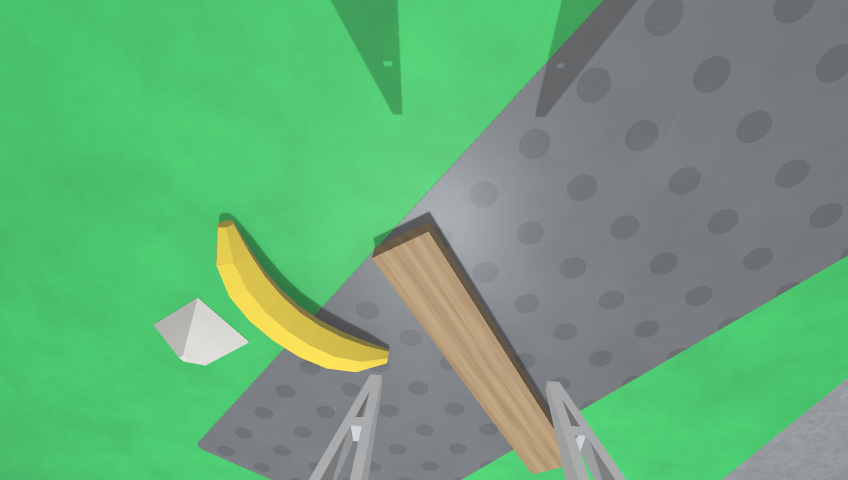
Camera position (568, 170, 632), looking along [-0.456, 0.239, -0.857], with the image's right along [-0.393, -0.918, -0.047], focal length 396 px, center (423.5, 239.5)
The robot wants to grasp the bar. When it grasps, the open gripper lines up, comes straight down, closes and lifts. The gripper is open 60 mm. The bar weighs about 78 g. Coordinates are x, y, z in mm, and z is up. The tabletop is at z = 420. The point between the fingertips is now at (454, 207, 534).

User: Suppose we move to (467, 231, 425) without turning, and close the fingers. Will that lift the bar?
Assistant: No.

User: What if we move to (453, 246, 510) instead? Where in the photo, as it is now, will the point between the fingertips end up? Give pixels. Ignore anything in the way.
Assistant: (381, 360)

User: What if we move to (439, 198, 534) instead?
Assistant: (500, 402)

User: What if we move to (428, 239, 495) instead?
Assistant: (419, 366)

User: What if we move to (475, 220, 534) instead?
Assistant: (410, 353)

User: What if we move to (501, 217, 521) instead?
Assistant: (389, 272)

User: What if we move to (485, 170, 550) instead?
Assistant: (556, 328)

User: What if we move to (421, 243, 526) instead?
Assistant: (412, 435)

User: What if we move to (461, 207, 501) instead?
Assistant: (457, 310)
